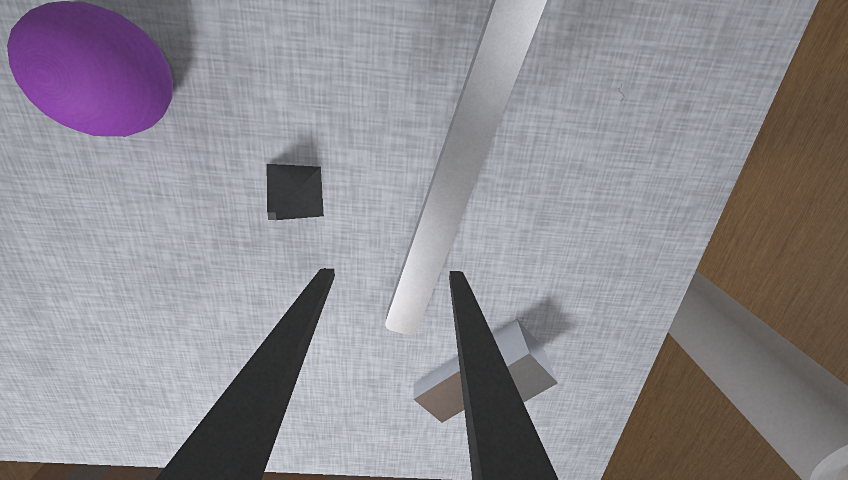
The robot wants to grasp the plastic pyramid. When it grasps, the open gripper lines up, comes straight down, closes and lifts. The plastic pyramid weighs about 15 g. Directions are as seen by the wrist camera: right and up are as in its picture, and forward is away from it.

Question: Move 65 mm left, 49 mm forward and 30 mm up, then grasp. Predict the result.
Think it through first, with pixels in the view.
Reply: Open fingertips: [236, 209] and [324, 211]
Their height above the table: 29 mm
Way in: clear.
The fingers overlap it by 13 mm from their tips.
Width at the pads: 12 mm
Once gripped, the pads press on it about 20° from head-on.
Weight: about 15 g
Center of mass: [290, 197], 2 mm horizontally from the middle of where it's gripped
The pads can hold that.
Answer: It's held firmly, and lifts cleanly.

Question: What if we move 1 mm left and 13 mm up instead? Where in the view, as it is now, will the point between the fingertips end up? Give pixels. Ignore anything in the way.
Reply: [389, 242]

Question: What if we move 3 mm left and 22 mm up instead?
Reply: [385, 221]

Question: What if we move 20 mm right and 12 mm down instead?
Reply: [440, 303]

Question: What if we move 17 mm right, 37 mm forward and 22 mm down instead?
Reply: [430, 308]

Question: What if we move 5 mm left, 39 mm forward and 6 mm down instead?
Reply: [389, 277]

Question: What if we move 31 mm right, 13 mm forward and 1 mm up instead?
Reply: [462, 269]

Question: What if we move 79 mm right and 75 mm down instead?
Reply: [580, 451]

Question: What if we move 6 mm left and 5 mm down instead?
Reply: [378, 284]
